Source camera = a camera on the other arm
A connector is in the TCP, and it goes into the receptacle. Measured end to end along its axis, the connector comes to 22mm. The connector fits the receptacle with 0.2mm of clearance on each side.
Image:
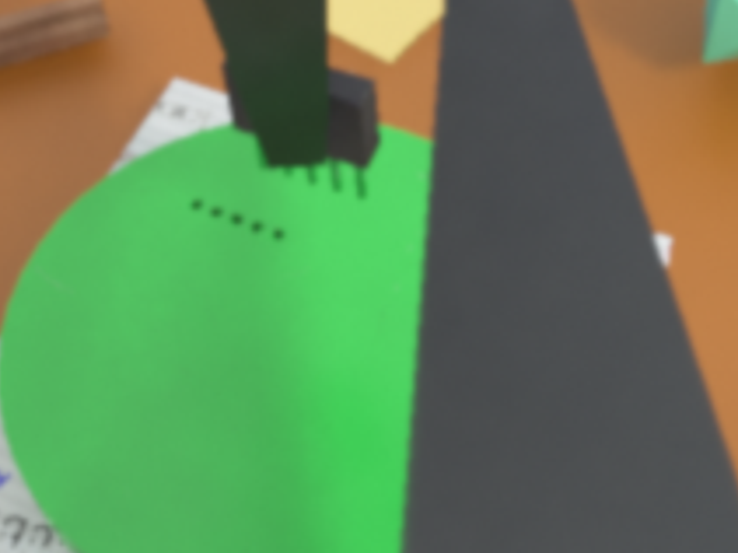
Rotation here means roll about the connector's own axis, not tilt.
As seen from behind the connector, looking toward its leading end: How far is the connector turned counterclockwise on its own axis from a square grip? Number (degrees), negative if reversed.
-25
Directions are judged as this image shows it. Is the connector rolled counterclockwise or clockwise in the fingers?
Clockwise
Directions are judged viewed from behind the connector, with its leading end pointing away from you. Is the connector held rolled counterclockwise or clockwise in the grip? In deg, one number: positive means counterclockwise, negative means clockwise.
-25
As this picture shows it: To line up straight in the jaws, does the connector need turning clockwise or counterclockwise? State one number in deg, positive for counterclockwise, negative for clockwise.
25
